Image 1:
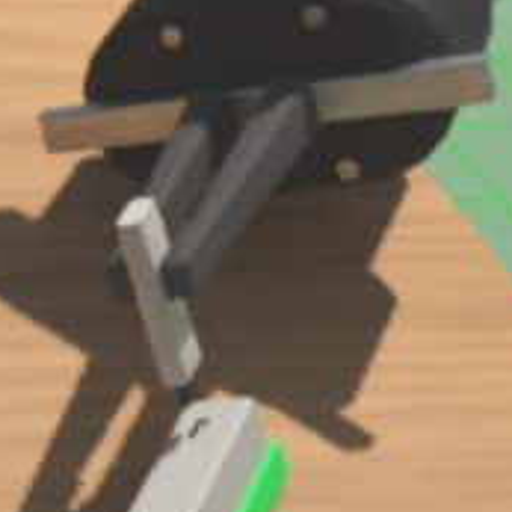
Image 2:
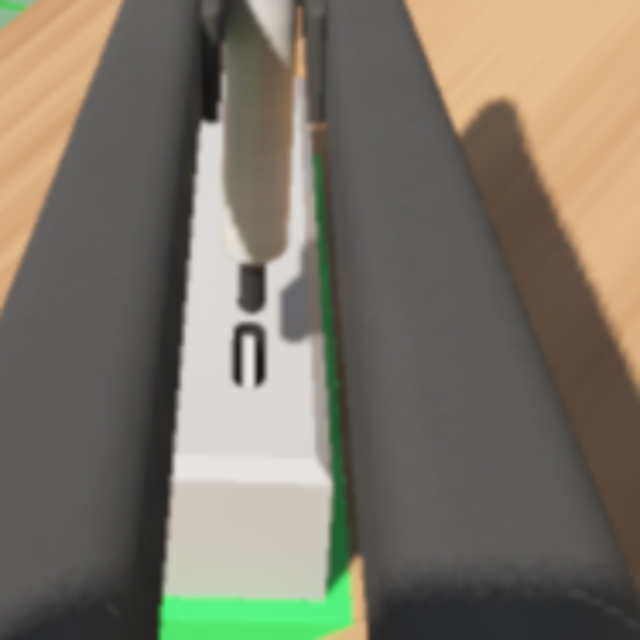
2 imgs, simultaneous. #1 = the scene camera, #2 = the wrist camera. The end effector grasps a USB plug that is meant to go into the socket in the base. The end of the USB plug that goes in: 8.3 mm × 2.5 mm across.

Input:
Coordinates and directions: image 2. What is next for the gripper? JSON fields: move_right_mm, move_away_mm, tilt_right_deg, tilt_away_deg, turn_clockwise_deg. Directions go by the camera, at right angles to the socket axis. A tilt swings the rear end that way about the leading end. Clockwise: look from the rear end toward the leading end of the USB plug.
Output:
{"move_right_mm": 0.0, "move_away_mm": 0.0, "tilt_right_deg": 0, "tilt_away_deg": 0, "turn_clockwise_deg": 0}
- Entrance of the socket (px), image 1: x=198, y=428
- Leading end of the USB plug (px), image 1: x=190, y=399
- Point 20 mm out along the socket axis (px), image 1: x=175, y=348
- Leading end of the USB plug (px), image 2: x=251, y=285
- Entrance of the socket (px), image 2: x=249, y=353
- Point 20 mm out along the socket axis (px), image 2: x=256, y=158
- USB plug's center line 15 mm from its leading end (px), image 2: x=257, y=135
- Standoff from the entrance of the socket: 0.0072 m
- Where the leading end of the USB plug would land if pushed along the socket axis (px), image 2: x=249, y=353
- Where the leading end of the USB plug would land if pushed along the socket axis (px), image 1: x=198, y=428
